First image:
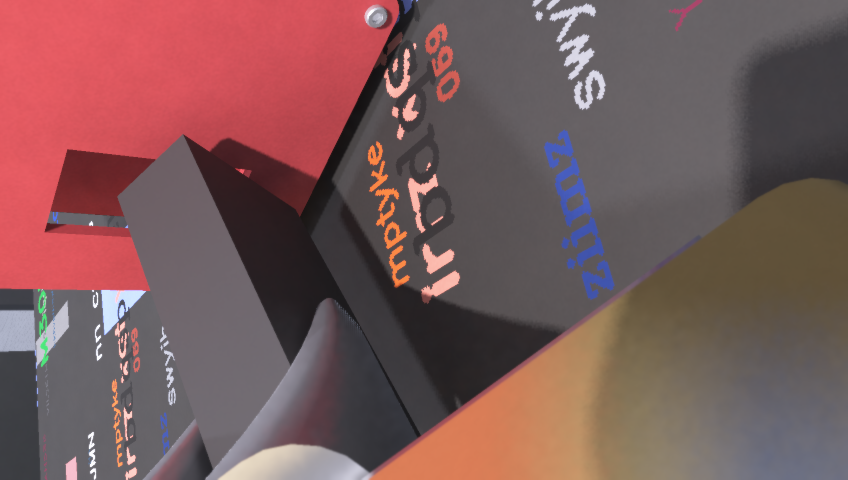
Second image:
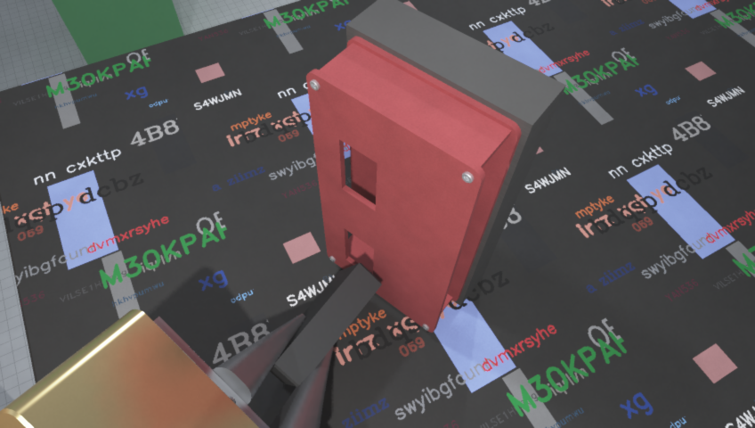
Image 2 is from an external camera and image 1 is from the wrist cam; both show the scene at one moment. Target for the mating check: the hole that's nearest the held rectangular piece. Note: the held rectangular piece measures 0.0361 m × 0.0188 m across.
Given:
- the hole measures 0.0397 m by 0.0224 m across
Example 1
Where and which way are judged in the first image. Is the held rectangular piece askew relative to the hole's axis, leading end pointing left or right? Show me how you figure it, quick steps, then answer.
Leading end at [211, 199]
30 mm back along its center line: [255, 296]
If it were straight, that would be at [250, 299]
The difference has a component of 5.5 px right
At about 5.24 px/mm, that's 5.5 / 5.24 = 1.0 mm
Its rear end leans asin(1.0 / 30) = 2° that way, so its leading end points left
So: left
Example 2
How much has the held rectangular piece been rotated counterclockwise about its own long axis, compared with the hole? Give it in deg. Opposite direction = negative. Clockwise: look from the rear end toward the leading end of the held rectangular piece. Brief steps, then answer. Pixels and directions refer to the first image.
Across its leading end, its midline runs from [184, 224] to [238, 174]
Matched to the hole, that would run from [200, 228] to [222, 169]
So it's rolled about 28° clockwise
So: -28
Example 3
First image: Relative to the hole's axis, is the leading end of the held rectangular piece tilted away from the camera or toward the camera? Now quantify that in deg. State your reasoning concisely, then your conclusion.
If it were straight, the held rectangular piece would be seen about 44° from end-on
It's seen about 43° from end-on
Its rear end leans 44 - 43 = 1° toward the camera, so its leading end points away from the camera
So: away, 1°
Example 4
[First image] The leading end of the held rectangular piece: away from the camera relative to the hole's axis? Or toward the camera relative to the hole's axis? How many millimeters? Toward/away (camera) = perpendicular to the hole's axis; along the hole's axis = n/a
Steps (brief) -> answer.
The first image: leading end at [211, 199], hole at [151, 200]
The second image: leading end at [361, 276], hole at [359, 254]
Let g be the gap along the axis, d the offset away from the first image's camera, and s the offset to the right in the first image
s ≈ 11.9 mm
In the first image it looks 3.4 mm out along the axis: 0.68 g + 0.73 d - 0.03 s = 3.4
In the second image it looks 8.9 mm out along the axis: 0.93 g + 0.28 d + 0.23 s = 8.9
Solving: g = 7.1 mm, d = -1.4 mm
So: toward, 1.4 mm
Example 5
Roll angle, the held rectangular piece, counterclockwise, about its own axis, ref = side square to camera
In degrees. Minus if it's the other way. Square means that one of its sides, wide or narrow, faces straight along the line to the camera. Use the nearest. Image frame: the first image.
+27
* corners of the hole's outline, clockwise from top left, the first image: [67, 149], [251, 170], [220, 242], [44, 232]
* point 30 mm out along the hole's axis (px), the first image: [184, 298]
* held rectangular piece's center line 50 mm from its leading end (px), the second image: [308, 339]
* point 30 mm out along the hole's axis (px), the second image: [327, 289]
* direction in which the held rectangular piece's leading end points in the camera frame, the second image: [0.59, -0.68, 0.42]
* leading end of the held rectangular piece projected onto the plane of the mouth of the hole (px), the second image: [368, 268]
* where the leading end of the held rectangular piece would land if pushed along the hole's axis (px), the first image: [203, 179]
